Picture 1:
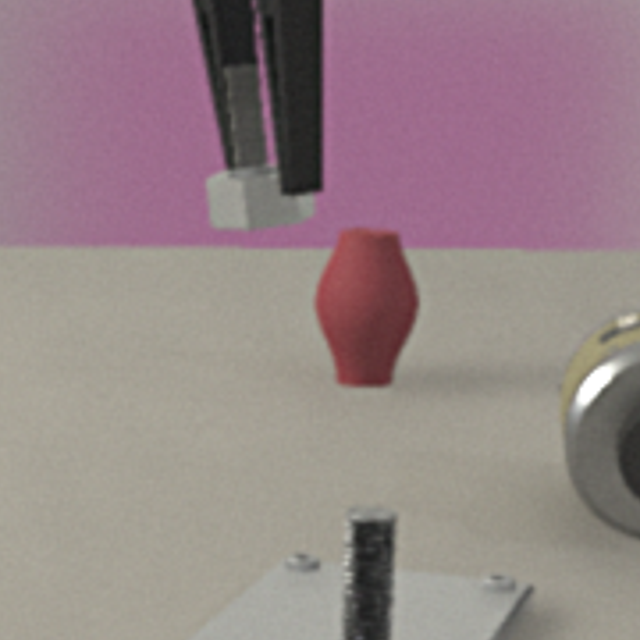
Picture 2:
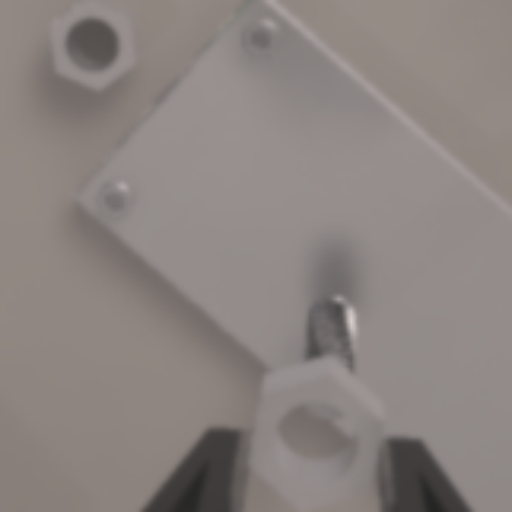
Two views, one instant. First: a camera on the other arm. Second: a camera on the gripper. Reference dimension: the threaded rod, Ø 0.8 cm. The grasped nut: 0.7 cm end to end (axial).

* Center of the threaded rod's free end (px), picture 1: (371, 511)
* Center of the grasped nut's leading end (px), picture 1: (264, 221)
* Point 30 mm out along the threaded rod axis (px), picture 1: (379, 308)
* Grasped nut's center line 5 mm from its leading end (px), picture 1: (260, 185)
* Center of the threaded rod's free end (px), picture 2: (327, 395)
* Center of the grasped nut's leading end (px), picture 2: (316, 420)
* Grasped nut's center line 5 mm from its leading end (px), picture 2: (315, 437)
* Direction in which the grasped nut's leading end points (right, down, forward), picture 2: [0.10, -0.05, 0.99]
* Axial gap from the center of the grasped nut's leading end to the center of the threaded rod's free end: 42.8 mm
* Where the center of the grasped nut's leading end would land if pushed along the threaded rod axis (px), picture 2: (327, 270)
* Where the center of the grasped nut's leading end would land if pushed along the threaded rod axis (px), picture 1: (256, 521)
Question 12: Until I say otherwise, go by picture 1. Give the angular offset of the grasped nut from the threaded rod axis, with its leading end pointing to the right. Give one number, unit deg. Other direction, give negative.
8
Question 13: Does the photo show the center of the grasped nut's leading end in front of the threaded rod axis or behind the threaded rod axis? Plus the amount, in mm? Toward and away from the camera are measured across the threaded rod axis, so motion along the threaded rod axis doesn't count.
8.1 mm in front
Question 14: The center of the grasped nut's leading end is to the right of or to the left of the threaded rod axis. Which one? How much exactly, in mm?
16.6 mm left
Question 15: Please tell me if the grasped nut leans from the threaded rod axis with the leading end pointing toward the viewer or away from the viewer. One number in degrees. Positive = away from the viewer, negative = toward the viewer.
2
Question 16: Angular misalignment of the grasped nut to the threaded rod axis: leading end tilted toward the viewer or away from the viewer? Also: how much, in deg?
2 deg away
